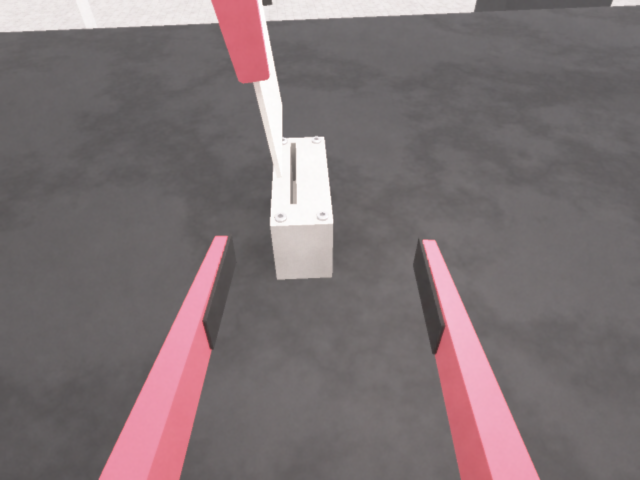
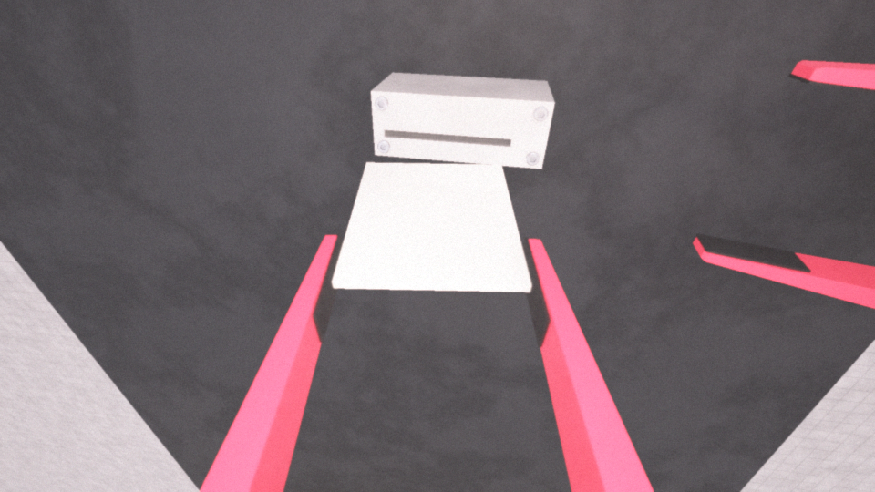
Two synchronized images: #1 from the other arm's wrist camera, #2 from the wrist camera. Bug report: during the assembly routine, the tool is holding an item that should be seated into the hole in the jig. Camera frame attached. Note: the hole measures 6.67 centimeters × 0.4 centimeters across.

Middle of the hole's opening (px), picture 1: (293, 170)
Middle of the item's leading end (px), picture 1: (279, 139)
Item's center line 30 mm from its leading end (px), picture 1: (270, 95)
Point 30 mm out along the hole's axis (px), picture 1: (290, 127)
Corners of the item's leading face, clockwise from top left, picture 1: (277, 106), (282, 106), (282, 177), (276, 178)
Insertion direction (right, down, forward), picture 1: [0.01, 0.71, 0.70]
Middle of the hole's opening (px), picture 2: (446, 138)
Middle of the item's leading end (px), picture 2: (433, 166)
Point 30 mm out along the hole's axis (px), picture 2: (437, 160)
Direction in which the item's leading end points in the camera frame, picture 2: [0.02, -0.64, 0.77]
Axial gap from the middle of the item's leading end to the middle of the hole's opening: 20.6 mm
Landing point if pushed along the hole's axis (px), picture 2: (439, 150)
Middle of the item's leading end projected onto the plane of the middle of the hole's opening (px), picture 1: (282, 168)
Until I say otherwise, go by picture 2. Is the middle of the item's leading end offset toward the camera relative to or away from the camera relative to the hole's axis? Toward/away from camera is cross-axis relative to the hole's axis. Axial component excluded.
Away
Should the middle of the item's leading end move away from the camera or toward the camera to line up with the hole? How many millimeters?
Toward, 7.6 mm
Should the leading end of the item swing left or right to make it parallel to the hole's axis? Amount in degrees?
Right, 10°
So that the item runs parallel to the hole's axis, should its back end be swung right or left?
Left
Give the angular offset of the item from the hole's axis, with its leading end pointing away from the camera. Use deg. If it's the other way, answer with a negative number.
-2
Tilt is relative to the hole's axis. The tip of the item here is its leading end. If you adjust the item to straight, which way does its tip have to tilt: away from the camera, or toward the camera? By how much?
Away from the camera, 2 degrees
